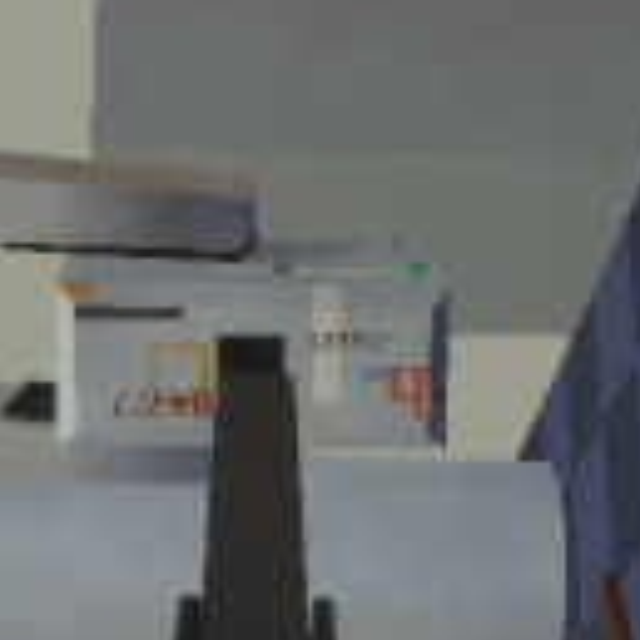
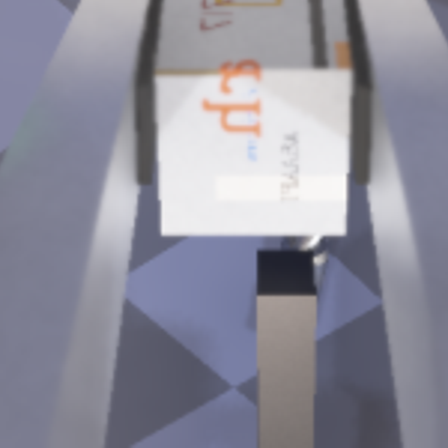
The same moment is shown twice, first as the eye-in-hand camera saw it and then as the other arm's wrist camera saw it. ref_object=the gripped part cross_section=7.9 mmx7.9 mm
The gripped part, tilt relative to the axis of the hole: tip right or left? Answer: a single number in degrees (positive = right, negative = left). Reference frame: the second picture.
-0.2

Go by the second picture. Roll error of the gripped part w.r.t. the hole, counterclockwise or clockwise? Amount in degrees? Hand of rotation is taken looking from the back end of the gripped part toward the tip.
clockwise, 0.5 degrees

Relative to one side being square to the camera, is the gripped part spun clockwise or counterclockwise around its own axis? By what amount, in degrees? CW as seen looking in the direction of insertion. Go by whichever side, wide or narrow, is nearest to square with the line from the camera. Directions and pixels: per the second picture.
clockwise, 2.3 degrees

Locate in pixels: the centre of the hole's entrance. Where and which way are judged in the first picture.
[250, 369]

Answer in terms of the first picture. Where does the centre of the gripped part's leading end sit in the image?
[255, 411]

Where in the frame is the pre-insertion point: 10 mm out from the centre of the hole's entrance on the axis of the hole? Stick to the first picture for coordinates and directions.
[249, 396]

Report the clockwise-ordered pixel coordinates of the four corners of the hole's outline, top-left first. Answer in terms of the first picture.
[215, 334], [286, 335], [285, 403], [214, 402]

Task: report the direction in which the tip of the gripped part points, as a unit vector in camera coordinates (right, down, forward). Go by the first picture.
[0.01, -0.23, 0.97]

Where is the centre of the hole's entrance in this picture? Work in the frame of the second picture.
[255, 111]

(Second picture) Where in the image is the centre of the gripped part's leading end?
[285, 272]

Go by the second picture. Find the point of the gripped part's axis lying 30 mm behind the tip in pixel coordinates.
[284, 426]

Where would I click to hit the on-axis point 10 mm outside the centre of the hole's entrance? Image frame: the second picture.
[255, 173]

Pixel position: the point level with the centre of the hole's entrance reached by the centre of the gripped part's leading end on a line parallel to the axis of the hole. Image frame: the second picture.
[288, 107]

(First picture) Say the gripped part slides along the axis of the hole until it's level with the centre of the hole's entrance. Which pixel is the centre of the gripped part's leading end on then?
[256, 335]
